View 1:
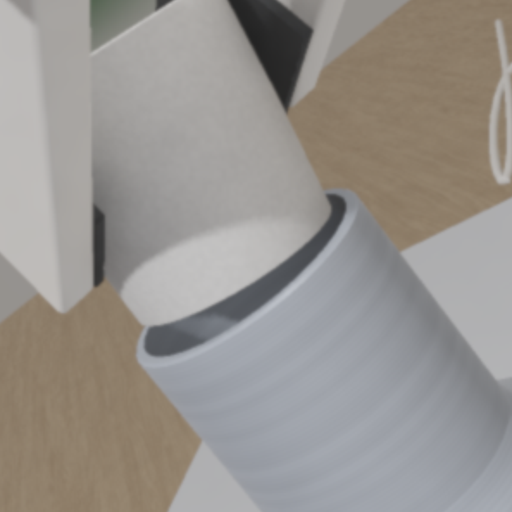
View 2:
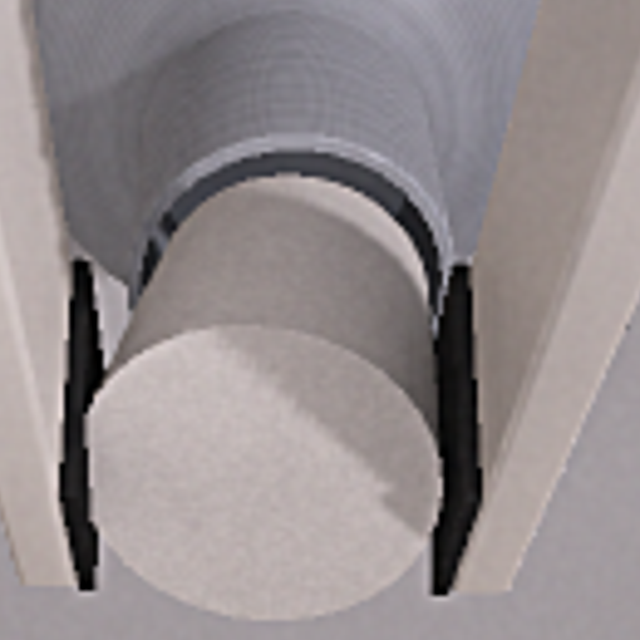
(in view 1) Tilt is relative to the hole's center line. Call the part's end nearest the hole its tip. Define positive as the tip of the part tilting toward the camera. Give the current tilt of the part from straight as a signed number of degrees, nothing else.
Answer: 3

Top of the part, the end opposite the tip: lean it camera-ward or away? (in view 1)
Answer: Camera-ward

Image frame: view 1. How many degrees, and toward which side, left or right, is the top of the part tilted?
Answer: 6 degrees, right

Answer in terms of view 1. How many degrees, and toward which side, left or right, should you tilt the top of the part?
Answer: 6 degrees, left
